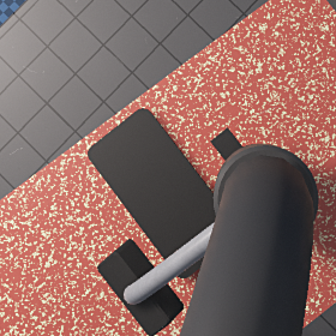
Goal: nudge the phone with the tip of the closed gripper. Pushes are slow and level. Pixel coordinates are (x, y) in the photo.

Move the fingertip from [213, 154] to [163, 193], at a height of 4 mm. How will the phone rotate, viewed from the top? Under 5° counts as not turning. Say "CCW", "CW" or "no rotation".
no rotation
